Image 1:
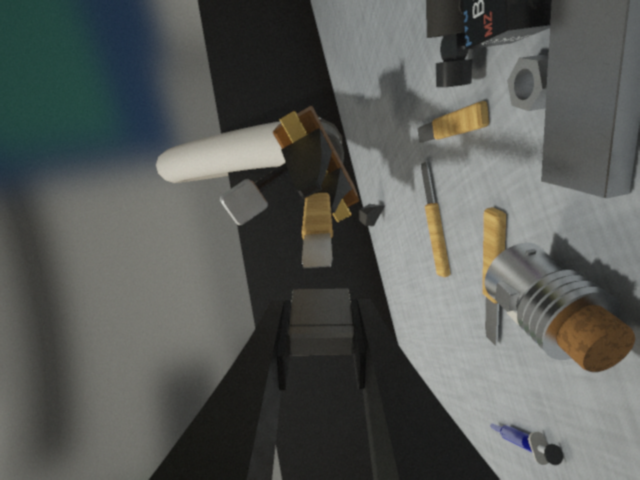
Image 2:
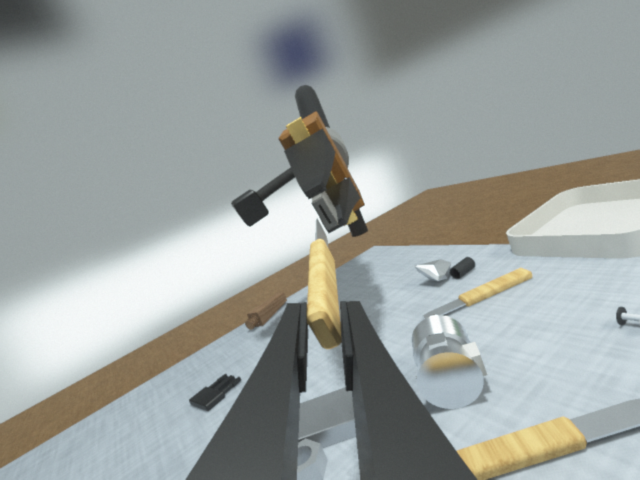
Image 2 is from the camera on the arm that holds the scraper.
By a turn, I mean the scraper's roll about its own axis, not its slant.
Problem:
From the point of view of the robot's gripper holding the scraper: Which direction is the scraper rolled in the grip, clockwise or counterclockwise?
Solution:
Counterclockwise
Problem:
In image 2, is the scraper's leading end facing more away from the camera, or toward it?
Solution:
Away
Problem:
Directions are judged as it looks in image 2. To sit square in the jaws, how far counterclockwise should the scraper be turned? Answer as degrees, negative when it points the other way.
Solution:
-25
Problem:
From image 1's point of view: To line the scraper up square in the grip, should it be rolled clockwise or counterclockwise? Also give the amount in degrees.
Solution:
Counterclockwise, 25°
